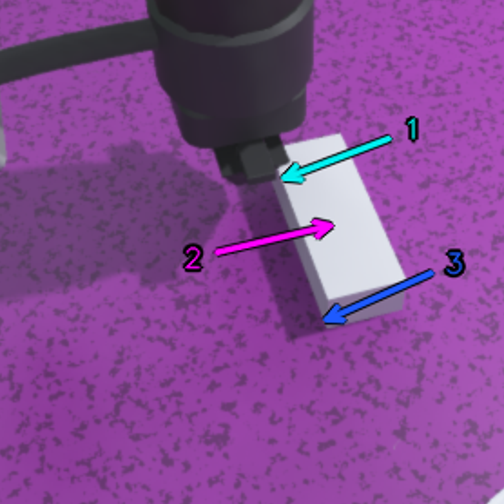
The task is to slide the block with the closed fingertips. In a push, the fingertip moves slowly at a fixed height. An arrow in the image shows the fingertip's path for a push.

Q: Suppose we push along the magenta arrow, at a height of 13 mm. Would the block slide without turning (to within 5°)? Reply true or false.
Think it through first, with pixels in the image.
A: The push goes from [217, 252] to [330, 225].
In the image, it goes mostly right.
The center of mass is at [333, 226].
The push's line passes through the center of mass.
Pushing right, through the center of mass, slides it with almost no turn.
Answer: true
